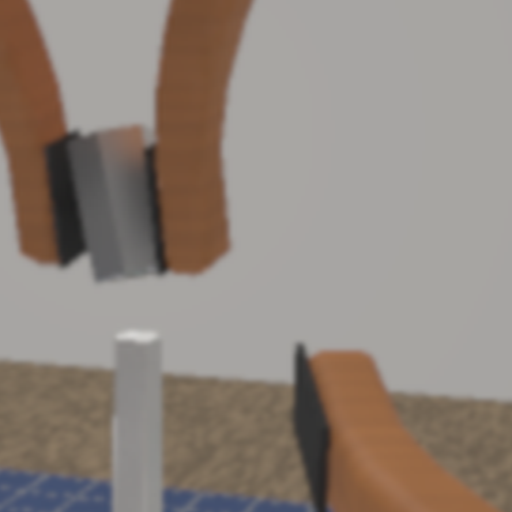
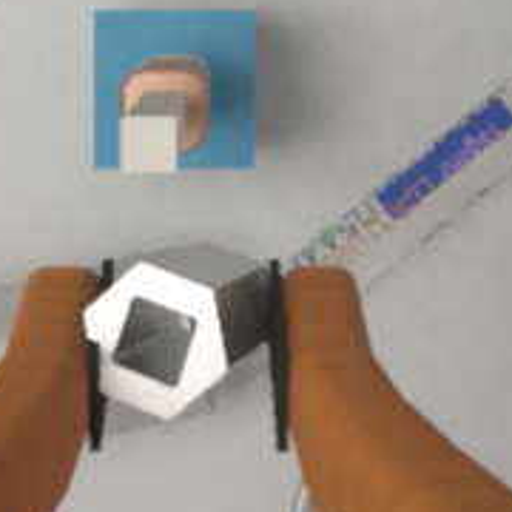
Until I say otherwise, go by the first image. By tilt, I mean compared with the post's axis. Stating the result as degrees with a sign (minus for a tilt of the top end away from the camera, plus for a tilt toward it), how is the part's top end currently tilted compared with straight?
-10°

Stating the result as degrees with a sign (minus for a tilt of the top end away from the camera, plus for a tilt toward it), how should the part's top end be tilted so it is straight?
+10°

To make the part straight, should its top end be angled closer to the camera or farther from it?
It should be angled closer to the camera.

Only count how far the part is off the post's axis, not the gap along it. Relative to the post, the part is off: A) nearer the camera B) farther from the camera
A

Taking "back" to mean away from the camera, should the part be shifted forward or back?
back

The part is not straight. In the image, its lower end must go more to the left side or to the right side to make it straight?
left

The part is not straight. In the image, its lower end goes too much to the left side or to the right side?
right

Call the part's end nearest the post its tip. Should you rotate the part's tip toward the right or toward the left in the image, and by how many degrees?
Toward the left, 12°
